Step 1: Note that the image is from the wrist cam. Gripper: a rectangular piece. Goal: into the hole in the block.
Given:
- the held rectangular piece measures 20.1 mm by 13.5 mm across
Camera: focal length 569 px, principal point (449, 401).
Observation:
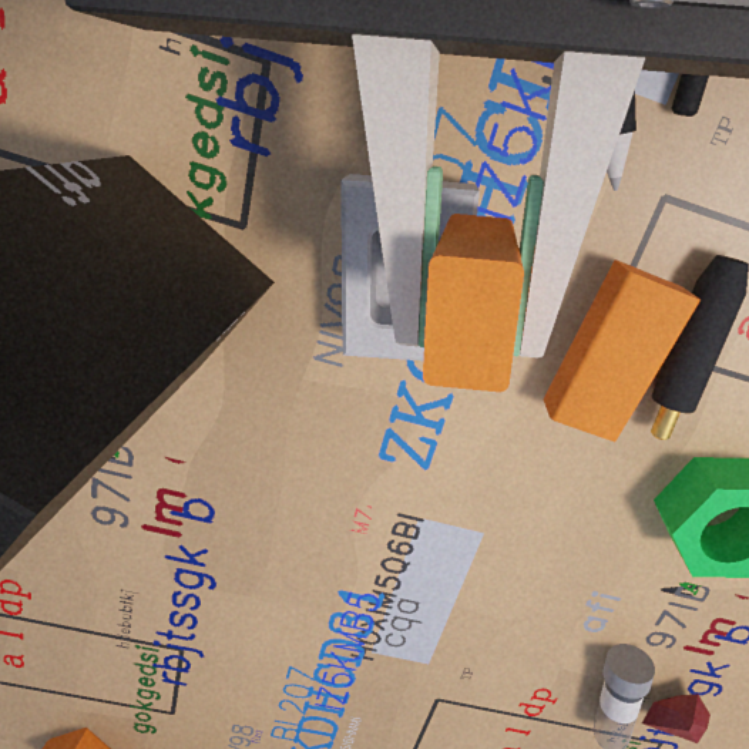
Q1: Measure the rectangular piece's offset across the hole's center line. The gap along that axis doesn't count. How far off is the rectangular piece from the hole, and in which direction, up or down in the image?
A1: 5.7 mm up
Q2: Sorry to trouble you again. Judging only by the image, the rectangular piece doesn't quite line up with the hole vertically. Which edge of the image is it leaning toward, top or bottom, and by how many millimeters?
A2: Top, 5.7 mm
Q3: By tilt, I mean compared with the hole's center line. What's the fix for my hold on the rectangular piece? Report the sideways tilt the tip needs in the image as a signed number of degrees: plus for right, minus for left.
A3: -4.3°
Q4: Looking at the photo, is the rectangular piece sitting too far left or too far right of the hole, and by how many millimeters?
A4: Too far right, 16.3 mm
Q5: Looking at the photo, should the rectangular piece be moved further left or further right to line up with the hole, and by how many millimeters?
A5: Further left, 16.3 mm
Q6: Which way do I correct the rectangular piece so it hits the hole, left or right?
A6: left
